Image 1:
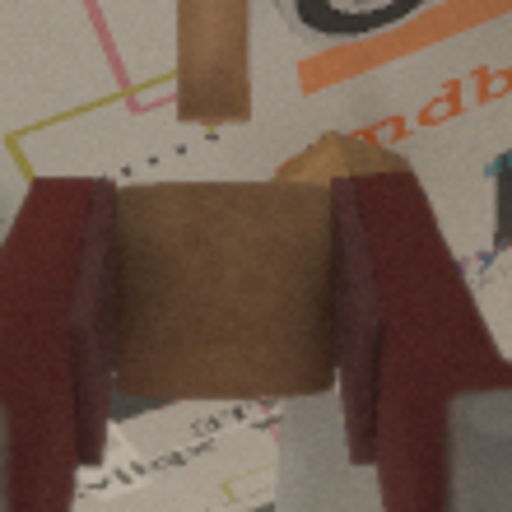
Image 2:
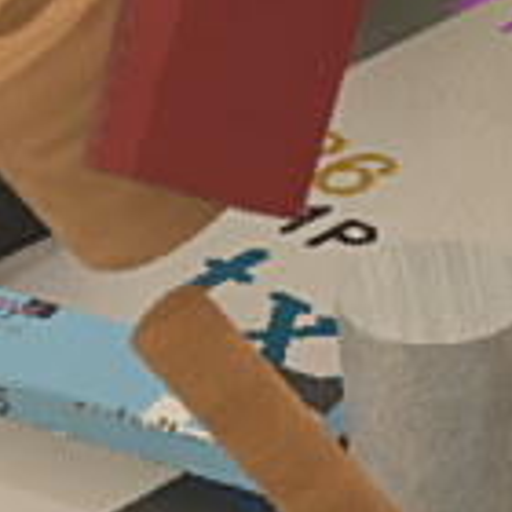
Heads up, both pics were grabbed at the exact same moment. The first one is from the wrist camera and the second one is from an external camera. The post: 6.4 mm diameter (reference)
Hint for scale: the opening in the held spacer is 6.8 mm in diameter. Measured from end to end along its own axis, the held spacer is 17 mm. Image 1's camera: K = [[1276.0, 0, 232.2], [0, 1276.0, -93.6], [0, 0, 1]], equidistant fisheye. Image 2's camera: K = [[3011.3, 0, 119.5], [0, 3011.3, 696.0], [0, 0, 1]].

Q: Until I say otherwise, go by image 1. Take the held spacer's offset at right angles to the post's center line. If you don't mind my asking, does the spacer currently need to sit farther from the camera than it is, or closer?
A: farther

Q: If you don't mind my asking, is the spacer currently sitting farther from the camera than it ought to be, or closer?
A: closer

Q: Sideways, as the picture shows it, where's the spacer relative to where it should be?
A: Too far right

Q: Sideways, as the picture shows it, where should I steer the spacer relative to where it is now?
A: Further left
